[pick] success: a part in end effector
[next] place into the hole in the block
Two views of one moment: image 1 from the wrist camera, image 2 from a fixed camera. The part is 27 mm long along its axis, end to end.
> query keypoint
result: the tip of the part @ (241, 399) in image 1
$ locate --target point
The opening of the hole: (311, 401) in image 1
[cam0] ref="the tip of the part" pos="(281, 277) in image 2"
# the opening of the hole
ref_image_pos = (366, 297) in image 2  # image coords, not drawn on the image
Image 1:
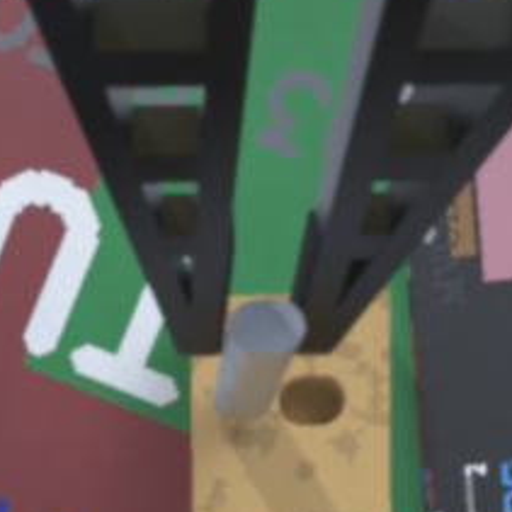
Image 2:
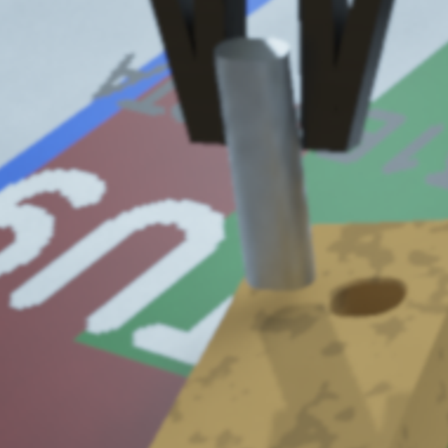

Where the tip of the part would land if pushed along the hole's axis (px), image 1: (242, 403)
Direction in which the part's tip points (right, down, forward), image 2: [0.01, 0.87, 0.49]
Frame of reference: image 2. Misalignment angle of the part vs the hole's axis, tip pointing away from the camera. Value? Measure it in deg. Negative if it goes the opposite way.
-3
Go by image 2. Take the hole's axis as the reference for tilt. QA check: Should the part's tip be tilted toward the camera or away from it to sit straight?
The tip should be tilted 3° away from the camera.
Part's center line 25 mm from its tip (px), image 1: (264, 332)
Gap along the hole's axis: 0.0028 m
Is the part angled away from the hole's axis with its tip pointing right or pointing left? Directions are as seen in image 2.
Left
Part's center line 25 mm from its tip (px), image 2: (253, 65)
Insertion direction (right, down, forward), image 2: [0.14, 0.82, 0.56]
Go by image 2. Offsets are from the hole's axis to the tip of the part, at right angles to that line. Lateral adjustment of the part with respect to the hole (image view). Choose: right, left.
Right
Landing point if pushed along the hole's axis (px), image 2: (288, 298)
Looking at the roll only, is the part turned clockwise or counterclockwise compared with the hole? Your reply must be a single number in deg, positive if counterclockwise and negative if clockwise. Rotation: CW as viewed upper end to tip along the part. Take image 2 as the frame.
0
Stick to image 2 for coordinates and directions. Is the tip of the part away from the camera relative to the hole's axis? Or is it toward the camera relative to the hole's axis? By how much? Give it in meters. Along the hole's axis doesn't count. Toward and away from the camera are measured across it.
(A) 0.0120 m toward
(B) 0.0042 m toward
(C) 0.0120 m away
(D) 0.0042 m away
D
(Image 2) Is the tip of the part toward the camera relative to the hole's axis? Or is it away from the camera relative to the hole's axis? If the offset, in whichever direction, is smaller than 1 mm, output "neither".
Away
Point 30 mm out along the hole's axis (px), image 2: (293, 56)
